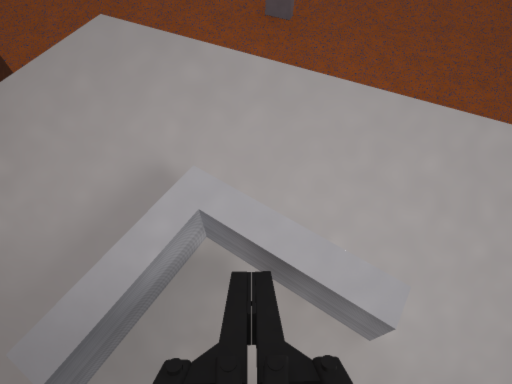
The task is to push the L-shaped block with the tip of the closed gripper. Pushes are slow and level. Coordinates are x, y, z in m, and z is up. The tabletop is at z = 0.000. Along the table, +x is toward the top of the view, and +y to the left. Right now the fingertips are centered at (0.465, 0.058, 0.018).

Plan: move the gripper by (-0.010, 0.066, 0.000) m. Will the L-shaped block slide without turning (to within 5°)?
No
